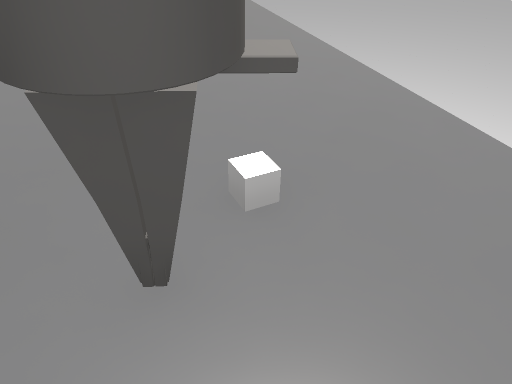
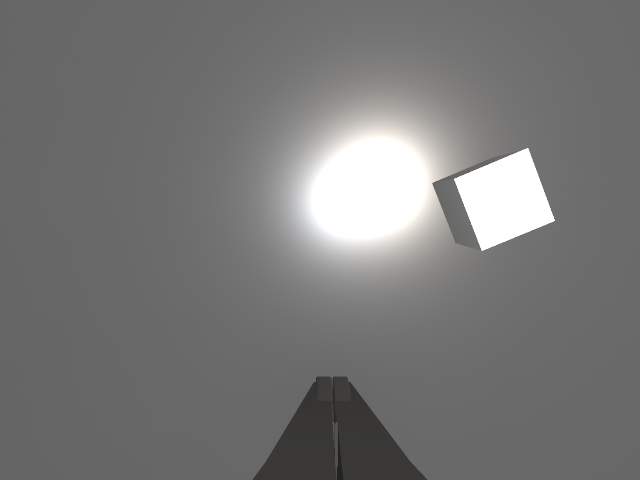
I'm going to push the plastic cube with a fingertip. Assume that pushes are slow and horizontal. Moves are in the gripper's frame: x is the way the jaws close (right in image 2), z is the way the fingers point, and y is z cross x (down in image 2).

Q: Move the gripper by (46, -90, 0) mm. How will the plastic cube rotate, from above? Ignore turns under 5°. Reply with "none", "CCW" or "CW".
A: CW
